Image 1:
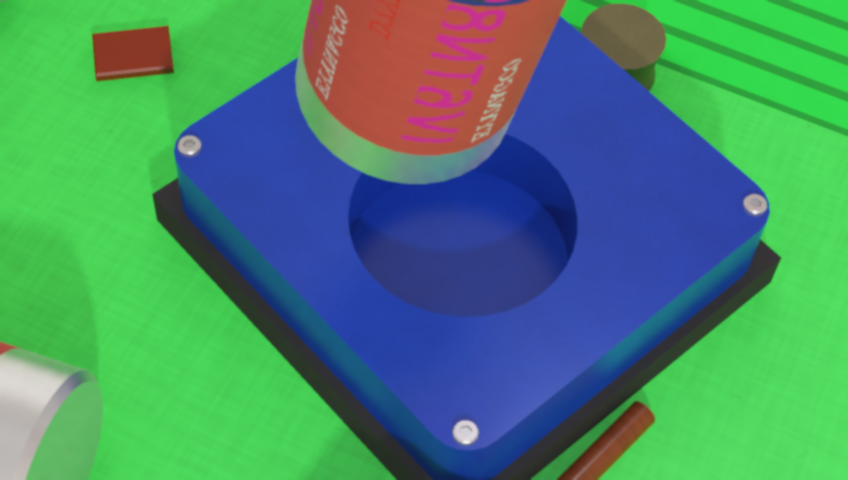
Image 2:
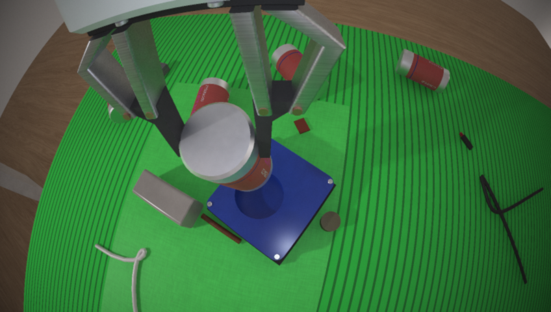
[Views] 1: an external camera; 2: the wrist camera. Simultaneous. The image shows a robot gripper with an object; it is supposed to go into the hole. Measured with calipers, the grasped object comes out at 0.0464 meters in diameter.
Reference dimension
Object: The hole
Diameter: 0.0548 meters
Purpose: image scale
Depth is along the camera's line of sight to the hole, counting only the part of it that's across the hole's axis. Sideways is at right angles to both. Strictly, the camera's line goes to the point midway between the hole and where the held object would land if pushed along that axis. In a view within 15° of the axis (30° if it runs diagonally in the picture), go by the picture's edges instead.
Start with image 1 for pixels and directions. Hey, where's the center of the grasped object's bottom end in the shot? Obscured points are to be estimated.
(403, 93)

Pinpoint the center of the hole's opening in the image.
(463, 217)

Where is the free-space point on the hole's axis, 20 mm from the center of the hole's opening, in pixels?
(468, 168)

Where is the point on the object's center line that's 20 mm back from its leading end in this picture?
(421, 39)

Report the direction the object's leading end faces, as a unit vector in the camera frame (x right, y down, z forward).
[-0.19, 0.46, 0.87]

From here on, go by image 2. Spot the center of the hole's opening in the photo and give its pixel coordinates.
(258, 194)

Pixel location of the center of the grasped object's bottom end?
(247, 166)

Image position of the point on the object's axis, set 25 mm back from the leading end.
(241, 161)

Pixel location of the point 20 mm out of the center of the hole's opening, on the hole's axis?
(256, 189)

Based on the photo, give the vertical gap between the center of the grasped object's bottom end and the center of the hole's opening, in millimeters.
48.7

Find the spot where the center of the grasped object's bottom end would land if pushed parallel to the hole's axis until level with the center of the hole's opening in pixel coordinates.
(255, 181)

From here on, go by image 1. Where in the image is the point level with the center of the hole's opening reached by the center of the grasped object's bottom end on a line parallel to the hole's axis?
(397, 220)

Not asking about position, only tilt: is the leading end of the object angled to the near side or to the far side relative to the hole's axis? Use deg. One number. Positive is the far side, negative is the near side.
4

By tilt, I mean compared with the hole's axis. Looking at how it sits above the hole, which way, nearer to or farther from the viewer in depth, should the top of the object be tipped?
Away from the viewer

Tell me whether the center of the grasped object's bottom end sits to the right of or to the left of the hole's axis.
left

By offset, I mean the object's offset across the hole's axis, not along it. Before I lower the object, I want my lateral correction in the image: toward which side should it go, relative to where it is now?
The right.

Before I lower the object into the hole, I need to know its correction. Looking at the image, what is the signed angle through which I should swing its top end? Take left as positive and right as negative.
9°
